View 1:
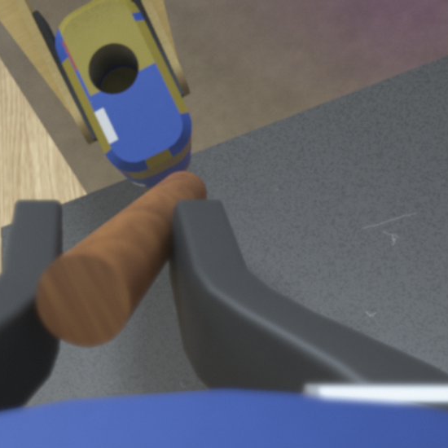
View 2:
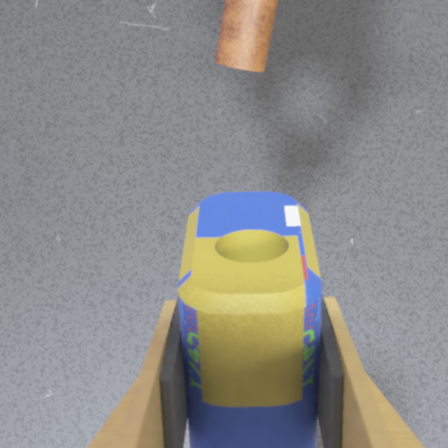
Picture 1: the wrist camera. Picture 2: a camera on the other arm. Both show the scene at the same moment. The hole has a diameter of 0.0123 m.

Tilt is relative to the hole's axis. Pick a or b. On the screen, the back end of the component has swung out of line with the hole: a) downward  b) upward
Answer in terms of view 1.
a
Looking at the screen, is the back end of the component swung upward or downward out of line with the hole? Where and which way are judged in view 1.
downward
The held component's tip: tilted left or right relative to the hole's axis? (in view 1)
right
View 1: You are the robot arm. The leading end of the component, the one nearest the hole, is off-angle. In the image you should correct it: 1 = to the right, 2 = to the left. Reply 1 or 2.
2
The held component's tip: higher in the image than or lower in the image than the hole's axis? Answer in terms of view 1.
lower
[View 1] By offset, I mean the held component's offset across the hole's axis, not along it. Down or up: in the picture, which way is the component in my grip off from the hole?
down
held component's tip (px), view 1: (183, 194)
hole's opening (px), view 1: (113, 68)
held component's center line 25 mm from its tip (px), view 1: (162, 216)
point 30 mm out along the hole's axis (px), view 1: (95, 28)
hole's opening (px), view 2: (251, 245)
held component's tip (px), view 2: (239, 66)
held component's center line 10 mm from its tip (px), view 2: (249, 12)
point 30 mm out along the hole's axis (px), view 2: (248, 61)
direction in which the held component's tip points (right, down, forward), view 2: [-0.19, 0.91, 0.37]
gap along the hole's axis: 20.9 mm
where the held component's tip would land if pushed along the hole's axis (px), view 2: (242, 168)
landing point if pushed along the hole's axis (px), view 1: (183, 200)
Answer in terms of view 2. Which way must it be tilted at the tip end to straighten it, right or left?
right
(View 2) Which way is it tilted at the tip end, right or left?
left
